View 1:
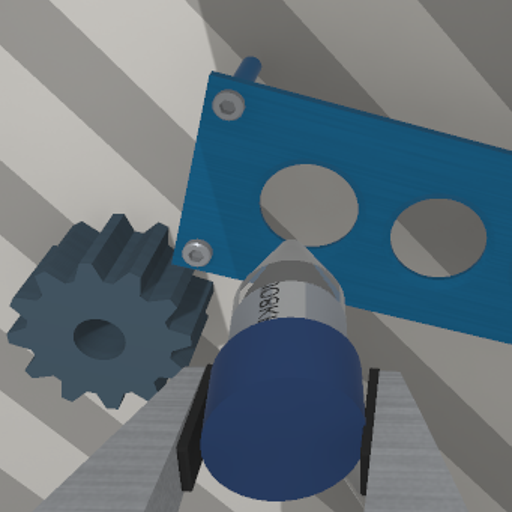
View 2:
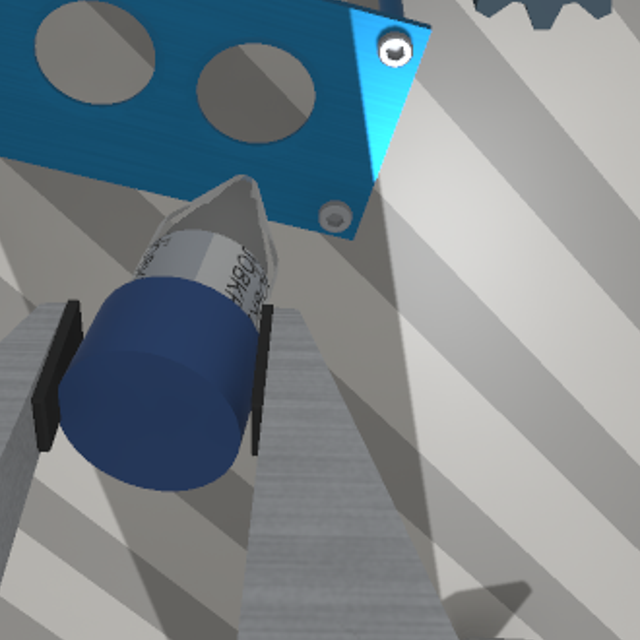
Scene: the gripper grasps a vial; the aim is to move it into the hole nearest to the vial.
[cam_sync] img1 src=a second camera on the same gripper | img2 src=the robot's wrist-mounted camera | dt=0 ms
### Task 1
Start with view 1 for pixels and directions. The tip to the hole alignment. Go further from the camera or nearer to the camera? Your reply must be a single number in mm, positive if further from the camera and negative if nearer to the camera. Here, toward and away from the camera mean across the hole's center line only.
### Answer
4.2
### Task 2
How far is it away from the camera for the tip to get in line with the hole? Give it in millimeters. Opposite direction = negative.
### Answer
4.2
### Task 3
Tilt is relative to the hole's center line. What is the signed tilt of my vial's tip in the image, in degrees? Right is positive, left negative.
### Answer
-8°
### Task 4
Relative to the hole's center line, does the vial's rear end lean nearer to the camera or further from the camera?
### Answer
Nearer
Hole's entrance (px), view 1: [308, 210]
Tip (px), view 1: [291, 249]
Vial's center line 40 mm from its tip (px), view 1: [286, 393]
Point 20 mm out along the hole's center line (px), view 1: [293, 261]
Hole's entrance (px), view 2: [255, 99]
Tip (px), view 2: [243, 186]
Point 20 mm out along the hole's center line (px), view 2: [245, 159]
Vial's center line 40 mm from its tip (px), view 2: [171, 364]
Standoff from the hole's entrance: 22.0 mm
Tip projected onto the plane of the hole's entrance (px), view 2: [255, 118]
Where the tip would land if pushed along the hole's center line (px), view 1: [307, 193]
